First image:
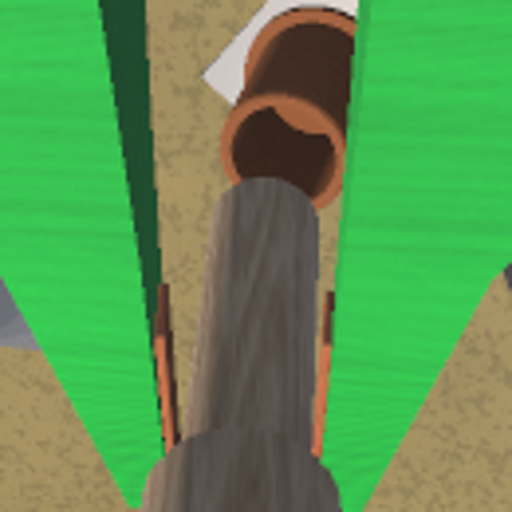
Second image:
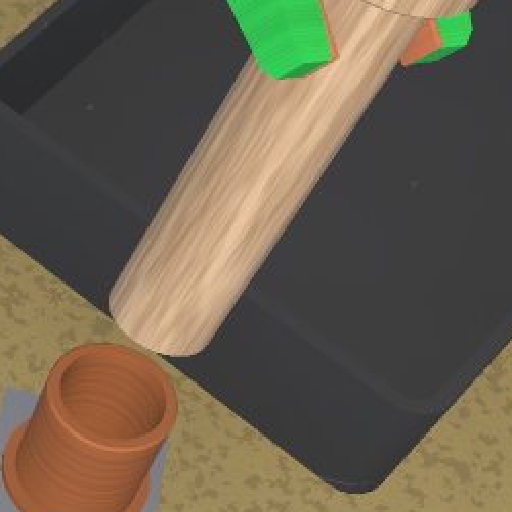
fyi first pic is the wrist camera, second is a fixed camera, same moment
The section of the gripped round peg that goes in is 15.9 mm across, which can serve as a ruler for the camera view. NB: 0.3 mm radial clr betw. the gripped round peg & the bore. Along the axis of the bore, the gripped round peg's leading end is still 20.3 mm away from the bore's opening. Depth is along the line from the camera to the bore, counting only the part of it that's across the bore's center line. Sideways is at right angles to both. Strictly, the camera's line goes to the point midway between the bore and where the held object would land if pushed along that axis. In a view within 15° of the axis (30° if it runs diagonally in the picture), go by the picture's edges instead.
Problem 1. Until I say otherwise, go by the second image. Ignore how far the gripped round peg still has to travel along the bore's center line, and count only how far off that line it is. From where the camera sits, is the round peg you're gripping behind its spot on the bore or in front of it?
Behind
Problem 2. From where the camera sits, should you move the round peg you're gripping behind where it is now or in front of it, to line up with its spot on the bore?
In front
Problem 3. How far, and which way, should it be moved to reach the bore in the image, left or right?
1.2 mm left
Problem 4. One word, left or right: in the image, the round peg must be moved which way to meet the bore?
left
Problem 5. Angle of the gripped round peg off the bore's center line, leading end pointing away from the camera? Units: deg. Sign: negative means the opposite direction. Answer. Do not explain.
-11
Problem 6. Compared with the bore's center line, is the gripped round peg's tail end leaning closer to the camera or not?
No
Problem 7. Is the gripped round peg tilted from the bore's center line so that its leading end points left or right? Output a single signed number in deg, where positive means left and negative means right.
5
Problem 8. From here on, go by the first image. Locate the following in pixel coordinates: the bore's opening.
(283, 157)
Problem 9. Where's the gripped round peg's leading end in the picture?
(264, 228)
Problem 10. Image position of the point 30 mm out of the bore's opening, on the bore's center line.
(233, 264)
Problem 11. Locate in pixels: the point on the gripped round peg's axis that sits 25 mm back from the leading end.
(257, 321)
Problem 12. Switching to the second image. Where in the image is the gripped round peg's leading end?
(160, 315)
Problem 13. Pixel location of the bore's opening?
(113, 394)
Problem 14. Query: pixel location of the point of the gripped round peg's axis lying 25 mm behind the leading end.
(236, 195)
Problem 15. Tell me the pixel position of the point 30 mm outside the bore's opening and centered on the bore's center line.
(167, 281)
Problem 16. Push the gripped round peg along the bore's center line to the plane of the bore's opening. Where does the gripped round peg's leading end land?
(123, 389)
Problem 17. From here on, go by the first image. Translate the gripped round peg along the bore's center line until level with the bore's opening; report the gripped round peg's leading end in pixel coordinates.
(296, 157)
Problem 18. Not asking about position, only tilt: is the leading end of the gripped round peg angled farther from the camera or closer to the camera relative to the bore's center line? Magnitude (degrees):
7 degrees farther
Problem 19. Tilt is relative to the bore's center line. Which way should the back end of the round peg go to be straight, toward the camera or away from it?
Away from the camera, by 7°.
